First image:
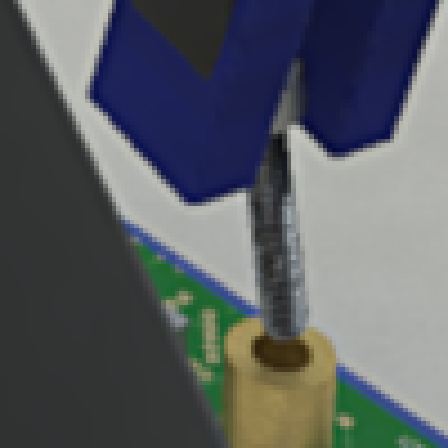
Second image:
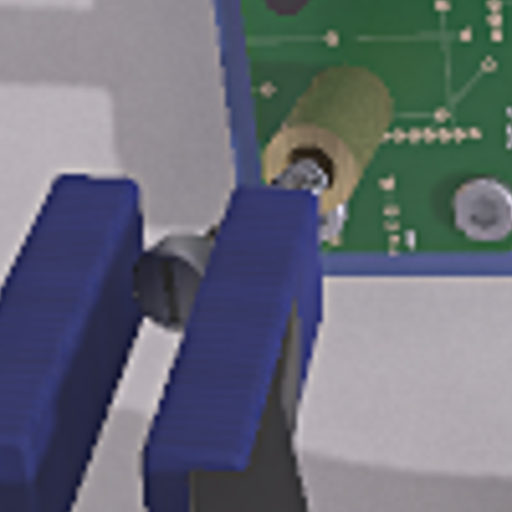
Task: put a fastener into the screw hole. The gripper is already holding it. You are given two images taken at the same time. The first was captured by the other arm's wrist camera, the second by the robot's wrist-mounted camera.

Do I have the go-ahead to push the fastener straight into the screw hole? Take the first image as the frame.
No. Swing the fastener's tail end 8 deg right and 7 deg to the far side, pivoting on its tip. Then push it straight in.
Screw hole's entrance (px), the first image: (281, 351)
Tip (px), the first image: (285, 322)
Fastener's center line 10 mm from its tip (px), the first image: (274, 227)
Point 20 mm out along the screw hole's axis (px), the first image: (296, 142)
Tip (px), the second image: (307, 178)
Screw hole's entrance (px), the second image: (309, 170)
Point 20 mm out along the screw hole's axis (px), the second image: (252, 260)
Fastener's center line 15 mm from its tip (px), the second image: (233, 239)
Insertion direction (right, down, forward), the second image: [0.17, -0.31, 0.93]
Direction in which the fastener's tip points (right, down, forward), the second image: [0.35, -0.28, 0.89]
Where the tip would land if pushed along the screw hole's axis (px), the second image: (313, 168)
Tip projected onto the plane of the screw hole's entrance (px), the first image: (283, 348)
